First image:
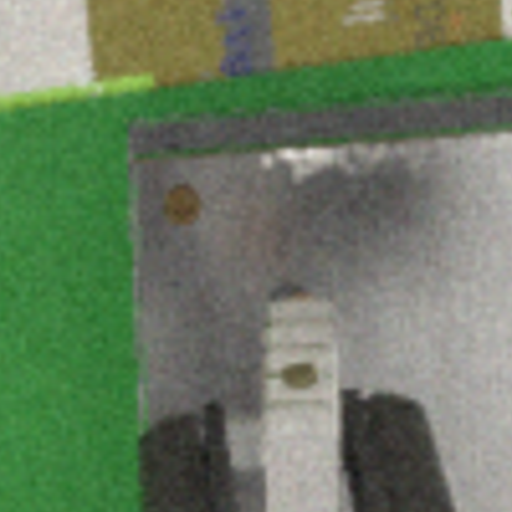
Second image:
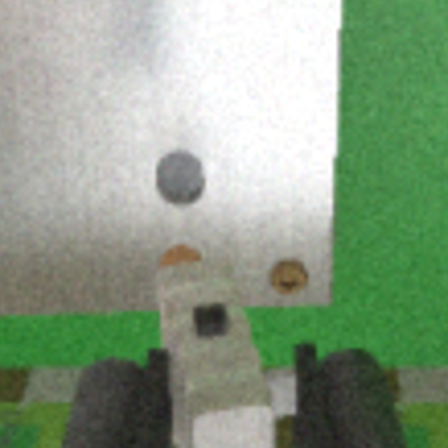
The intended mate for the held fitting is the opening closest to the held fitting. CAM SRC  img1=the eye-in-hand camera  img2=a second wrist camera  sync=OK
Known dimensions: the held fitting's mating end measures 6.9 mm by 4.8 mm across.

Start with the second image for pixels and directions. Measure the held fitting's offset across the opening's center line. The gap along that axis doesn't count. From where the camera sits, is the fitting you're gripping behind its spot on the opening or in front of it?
Behind

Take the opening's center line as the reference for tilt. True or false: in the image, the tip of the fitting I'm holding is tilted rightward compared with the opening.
False

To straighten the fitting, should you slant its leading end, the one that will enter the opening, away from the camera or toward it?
toward
